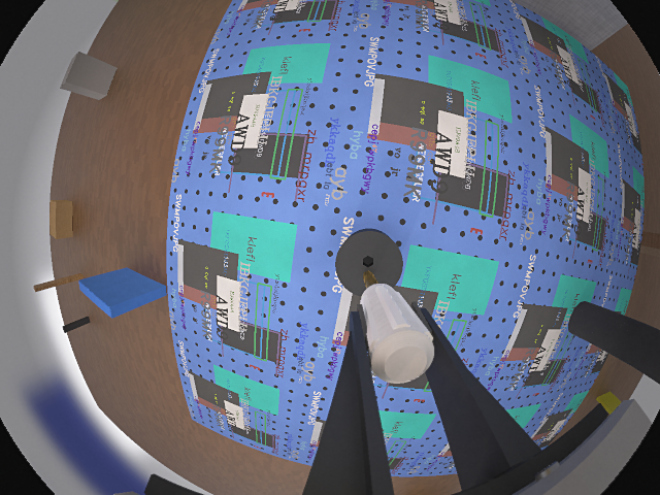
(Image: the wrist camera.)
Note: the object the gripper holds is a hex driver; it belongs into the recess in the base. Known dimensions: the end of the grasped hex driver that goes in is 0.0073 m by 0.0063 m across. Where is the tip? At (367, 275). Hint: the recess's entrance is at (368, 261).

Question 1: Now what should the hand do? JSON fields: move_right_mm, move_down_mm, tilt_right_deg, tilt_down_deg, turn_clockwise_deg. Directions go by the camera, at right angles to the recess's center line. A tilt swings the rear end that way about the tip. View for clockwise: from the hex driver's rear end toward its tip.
{"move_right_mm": -0.1, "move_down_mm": -9.6, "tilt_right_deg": -5, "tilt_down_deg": 3, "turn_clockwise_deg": -3}
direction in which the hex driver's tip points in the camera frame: [0.07, -0.07, 0.99]
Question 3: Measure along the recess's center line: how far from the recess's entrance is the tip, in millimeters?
Hard to tell when looking along the axis: probably 0 to 3 mm. A side view would settle it.
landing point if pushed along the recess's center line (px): (367, 275)
